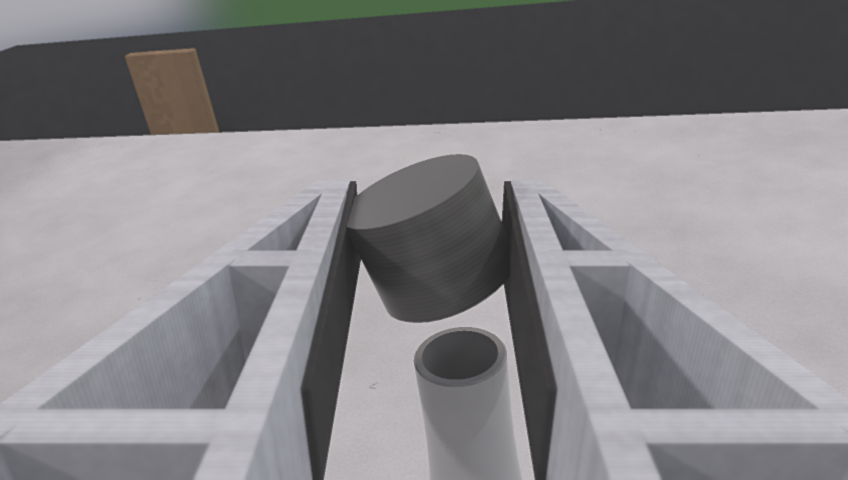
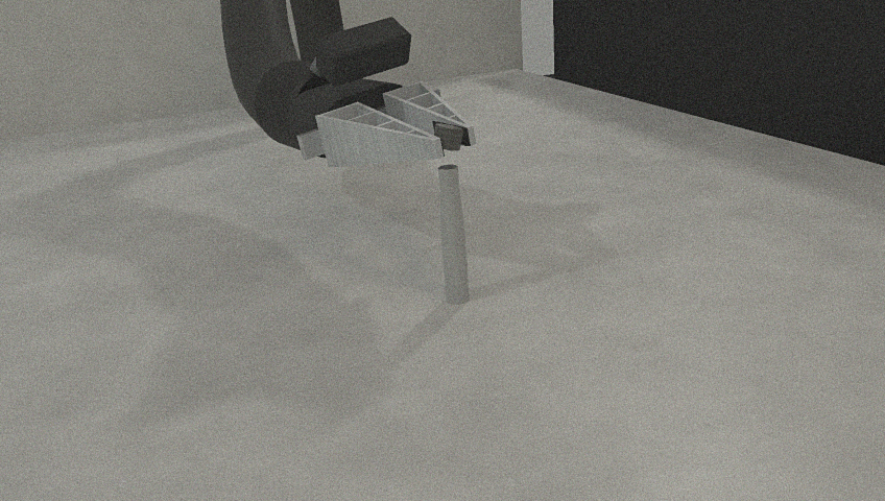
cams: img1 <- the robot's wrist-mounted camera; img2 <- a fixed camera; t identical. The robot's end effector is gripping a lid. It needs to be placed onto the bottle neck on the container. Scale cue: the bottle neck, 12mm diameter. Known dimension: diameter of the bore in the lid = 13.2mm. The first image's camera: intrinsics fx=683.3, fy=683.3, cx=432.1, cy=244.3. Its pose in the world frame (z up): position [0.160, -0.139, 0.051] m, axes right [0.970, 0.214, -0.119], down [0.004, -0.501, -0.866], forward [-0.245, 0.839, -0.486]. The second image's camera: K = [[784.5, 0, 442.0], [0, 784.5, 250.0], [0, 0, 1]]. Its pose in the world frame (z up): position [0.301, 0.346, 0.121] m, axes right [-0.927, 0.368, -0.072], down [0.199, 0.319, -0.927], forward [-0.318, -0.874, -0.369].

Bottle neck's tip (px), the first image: (459, 354)
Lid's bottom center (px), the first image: (449, 281)
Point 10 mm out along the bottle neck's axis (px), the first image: (451, 288)
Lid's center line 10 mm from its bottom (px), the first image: (417, 208)
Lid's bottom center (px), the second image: (446, 147)
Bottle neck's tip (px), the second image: (448, 167)
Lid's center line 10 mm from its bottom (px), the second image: (449, 131)
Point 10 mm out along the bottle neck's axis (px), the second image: (446, 150)
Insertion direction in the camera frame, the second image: [0.07, 0.93, 0.37]
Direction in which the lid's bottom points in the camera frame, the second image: [-0.18, 0.95, 0.27]
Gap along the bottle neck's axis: 11.5 mm
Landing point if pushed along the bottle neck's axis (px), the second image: (447, 166)
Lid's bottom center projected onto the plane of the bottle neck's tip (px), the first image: (459, 357)

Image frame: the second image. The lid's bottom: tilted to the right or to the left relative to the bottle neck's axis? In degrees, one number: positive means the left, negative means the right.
14.3

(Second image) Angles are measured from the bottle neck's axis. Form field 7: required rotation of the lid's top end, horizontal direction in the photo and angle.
Left, 14.3°

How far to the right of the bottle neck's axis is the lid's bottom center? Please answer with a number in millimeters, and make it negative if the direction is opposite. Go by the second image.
-0.3

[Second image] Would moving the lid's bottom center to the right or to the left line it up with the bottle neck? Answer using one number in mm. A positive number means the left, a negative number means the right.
-0.3

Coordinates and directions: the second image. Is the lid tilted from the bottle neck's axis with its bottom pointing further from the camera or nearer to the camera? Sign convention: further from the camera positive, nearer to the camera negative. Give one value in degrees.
-5.6

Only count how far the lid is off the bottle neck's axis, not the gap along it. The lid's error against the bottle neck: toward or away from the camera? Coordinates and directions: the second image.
Away
